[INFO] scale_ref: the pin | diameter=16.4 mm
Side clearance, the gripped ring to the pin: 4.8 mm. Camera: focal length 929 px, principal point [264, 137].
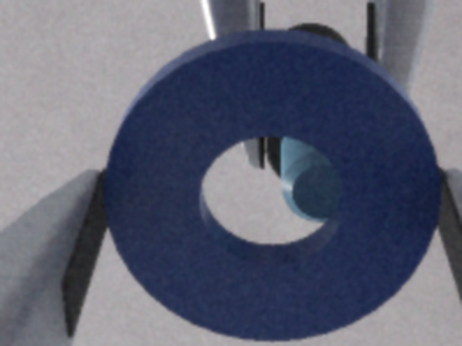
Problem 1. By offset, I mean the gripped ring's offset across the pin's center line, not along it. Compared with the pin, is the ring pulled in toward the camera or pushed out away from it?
Pulled in

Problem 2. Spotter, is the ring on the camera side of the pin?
Yes

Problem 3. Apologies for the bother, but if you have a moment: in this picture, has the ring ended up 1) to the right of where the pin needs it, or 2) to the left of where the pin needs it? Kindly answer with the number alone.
2
